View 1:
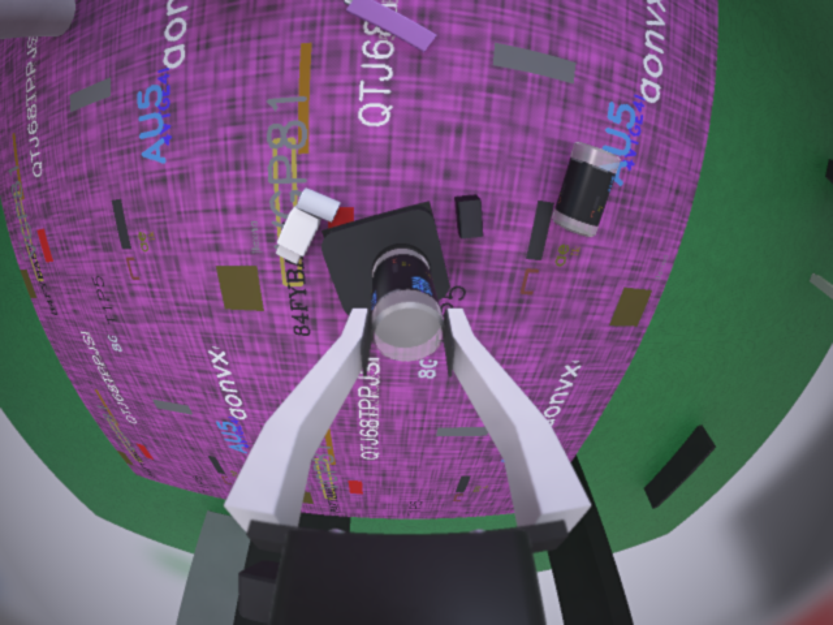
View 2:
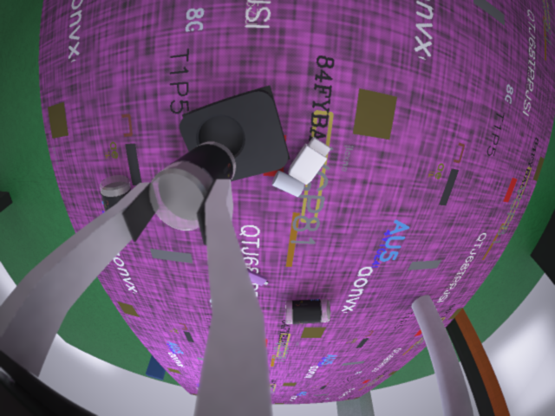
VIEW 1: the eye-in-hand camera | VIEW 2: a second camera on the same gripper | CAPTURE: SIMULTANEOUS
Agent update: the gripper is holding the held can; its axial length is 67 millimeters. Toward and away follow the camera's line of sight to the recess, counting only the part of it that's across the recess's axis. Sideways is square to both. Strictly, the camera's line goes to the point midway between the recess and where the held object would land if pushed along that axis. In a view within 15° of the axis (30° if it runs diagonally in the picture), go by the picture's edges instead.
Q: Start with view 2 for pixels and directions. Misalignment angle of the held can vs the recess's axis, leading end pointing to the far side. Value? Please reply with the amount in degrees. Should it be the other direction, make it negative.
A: 3
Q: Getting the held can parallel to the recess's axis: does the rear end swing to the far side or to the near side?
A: Far side
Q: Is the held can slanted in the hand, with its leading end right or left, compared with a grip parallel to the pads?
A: Right
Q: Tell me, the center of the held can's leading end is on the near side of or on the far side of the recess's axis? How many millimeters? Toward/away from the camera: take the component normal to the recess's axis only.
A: 9 mm to the far side
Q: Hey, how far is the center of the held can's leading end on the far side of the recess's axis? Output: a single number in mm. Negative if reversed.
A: 9
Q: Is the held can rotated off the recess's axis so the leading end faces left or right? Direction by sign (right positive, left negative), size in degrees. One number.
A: 7
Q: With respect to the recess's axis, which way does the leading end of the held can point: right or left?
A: Right
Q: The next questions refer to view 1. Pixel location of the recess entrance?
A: x=401, y=271
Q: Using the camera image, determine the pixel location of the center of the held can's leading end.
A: x=401, y=273
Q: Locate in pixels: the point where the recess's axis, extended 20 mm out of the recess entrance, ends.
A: x=401, y=282
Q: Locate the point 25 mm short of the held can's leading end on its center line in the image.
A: x=403, y=292
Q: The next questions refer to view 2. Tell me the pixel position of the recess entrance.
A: x=220, y=138
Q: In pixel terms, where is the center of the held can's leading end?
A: x=213, y=164
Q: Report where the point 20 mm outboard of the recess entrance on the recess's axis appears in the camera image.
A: x=215, y=146
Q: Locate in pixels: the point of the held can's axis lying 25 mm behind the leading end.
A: x=202, y=175
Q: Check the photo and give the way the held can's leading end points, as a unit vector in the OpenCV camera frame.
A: [0.07, -0.47, 0.88]
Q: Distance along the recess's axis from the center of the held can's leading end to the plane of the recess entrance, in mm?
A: 32 mm
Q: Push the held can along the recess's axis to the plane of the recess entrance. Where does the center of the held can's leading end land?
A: x=220, y=150
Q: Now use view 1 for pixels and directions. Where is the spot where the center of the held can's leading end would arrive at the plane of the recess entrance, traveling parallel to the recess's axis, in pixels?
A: x=401, y=258
